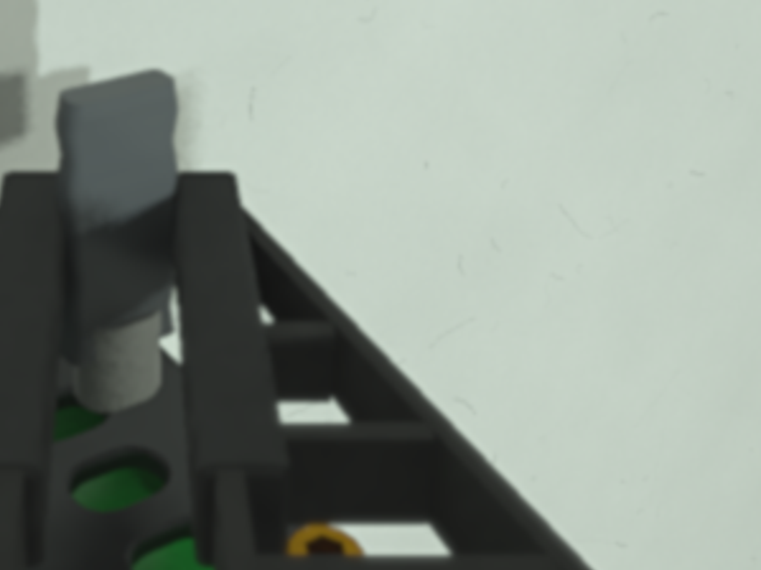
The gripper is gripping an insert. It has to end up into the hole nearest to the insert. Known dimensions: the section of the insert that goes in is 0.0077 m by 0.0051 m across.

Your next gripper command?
Shift the insert 0.0033 m closer to the camera. Then guide it straight in.
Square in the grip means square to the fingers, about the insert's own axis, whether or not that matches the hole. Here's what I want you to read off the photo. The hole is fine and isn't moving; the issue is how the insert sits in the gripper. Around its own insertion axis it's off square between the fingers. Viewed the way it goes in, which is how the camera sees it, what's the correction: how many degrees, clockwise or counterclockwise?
31 degrees clockwise
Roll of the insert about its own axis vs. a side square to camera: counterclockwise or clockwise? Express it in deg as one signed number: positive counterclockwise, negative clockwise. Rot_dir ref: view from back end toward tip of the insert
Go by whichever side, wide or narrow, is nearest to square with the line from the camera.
31
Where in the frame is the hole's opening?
[118, 477]
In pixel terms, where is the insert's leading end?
[117, 389]
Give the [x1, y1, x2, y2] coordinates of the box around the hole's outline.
[69, 448, 166, 507]
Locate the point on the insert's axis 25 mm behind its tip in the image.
[117, 129]
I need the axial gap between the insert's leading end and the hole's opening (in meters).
0.0066 m
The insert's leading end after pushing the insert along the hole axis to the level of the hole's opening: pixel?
[117, 451]
